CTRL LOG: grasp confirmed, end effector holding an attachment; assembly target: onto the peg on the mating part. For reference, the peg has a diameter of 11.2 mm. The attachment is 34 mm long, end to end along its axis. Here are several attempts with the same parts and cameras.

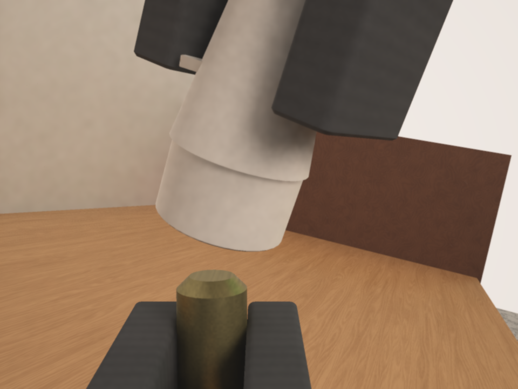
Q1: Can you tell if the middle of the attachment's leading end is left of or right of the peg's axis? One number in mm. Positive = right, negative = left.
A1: 1.3
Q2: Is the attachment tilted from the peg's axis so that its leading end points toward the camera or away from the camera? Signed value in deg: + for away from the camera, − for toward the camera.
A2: 14
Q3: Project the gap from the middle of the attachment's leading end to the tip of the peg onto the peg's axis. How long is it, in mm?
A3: 8.9 mm

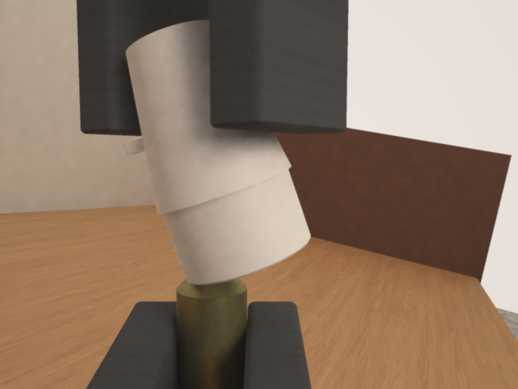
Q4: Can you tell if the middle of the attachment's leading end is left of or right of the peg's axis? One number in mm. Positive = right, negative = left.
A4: 5.8
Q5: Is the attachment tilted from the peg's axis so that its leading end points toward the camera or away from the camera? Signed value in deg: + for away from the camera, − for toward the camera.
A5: 1
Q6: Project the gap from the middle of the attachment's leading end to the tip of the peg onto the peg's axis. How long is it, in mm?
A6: 3.3 mm

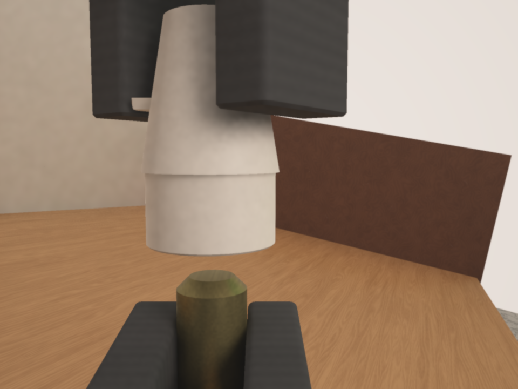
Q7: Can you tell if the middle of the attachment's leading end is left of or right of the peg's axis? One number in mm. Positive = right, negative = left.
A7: 0.0
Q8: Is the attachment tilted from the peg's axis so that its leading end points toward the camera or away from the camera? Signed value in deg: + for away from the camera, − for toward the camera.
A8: 0
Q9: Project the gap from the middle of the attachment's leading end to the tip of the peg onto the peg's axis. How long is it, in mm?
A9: 5.2 mm

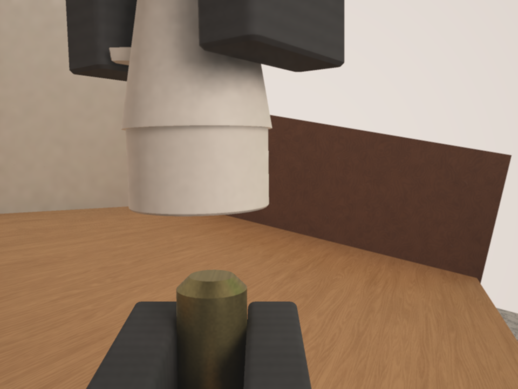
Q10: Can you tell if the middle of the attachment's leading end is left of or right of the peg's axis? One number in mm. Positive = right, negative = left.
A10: -1.7
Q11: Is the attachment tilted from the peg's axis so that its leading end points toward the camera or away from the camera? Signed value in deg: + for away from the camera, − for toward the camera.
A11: 1
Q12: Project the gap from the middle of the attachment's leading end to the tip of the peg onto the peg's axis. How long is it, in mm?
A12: 11.5 mm

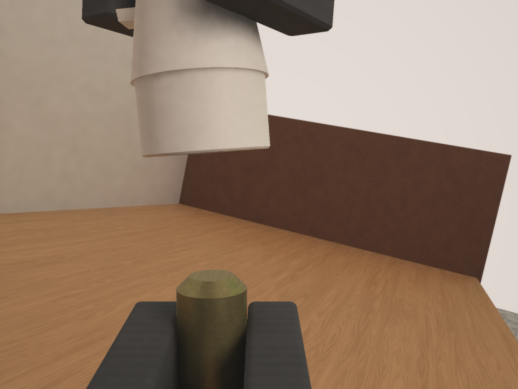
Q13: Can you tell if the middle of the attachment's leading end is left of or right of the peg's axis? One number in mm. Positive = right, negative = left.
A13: -0.6
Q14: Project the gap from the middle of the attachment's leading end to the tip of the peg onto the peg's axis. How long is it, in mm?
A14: 19.3 mm

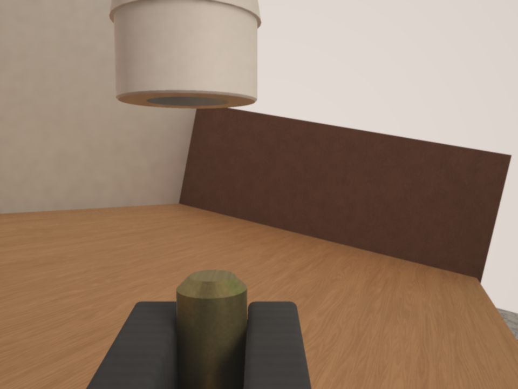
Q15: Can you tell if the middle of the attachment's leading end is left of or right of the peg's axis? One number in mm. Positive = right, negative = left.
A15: -3.3
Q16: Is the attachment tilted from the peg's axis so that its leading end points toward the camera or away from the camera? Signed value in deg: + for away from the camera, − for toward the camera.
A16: 0
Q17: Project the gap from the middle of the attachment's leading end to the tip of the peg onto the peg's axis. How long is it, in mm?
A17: 26.7 mm

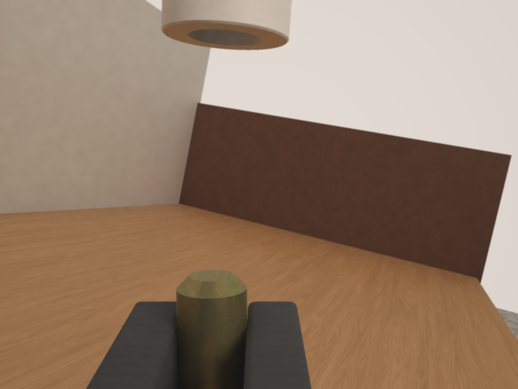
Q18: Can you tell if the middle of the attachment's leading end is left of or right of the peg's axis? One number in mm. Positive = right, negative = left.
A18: 2.4
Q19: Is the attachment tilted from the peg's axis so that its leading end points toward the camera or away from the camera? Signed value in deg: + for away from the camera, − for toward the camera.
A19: 3
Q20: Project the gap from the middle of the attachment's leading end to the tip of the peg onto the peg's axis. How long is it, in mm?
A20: 37.4 mm

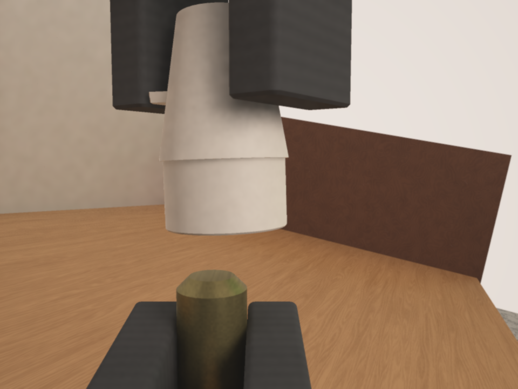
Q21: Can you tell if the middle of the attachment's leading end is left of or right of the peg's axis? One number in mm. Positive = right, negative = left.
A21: 2.5
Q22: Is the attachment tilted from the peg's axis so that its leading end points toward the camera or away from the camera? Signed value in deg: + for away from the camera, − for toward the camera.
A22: -1
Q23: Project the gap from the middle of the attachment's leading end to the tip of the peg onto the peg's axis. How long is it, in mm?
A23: 7.1 mm
